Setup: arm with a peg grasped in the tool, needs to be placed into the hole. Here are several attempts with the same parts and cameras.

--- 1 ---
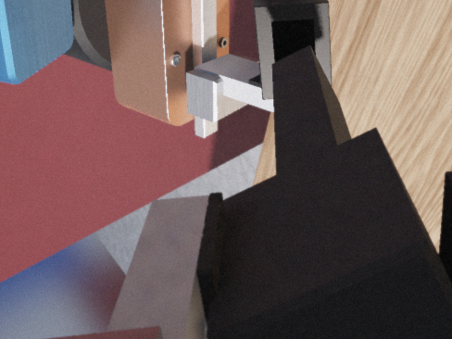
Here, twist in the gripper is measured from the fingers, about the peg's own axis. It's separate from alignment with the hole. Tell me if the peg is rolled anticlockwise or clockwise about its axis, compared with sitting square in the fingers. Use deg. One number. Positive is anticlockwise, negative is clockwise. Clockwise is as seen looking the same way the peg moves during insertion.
+24

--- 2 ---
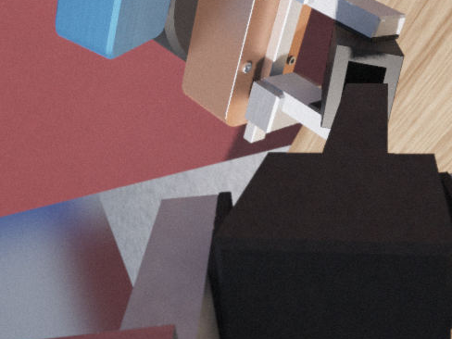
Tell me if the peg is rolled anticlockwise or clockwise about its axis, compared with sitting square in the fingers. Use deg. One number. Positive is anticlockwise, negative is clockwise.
-1

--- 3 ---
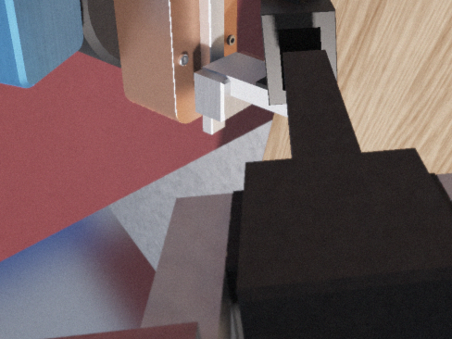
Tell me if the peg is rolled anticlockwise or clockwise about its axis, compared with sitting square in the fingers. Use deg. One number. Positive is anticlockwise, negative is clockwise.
0

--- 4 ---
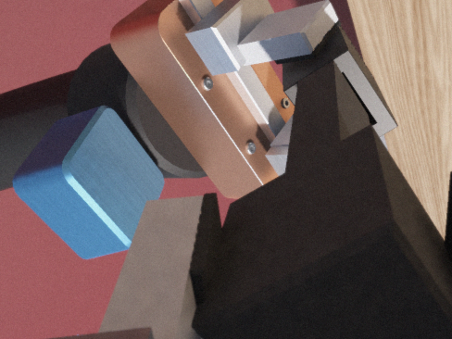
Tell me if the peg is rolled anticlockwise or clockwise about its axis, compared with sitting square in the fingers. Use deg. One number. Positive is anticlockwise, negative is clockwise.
+29

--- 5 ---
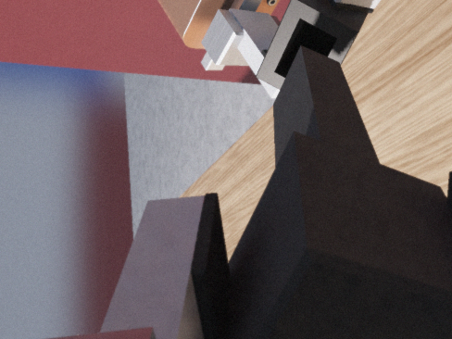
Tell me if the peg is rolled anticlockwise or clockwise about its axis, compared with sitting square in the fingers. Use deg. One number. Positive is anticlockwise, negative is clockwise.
-28

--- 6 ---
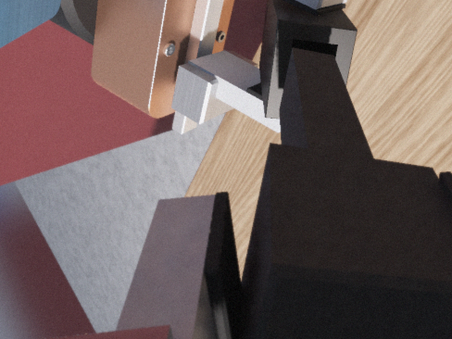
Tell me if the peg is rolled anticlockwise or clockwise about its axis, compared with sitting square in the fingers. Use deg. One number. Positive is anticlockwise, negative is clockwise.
-15

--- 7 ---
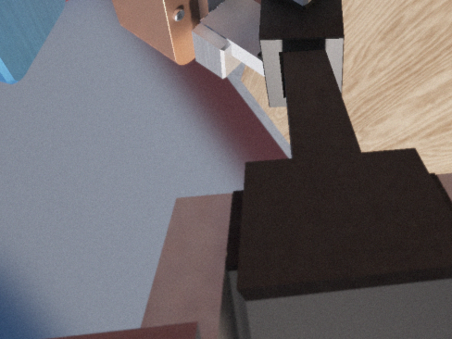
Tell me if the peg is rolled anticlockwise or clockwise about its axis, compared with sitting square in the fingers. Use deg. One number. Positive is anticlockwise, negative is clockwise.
0

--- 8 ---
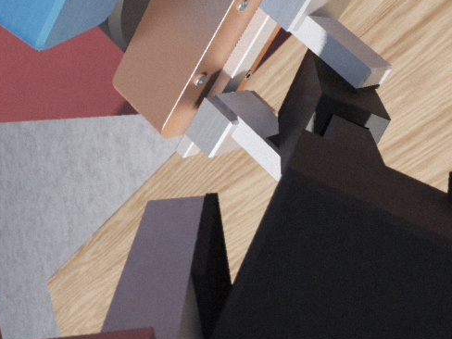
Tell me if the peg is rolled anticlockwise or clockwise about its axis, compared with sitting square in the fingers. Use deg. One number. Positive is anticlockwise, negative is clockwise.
-28
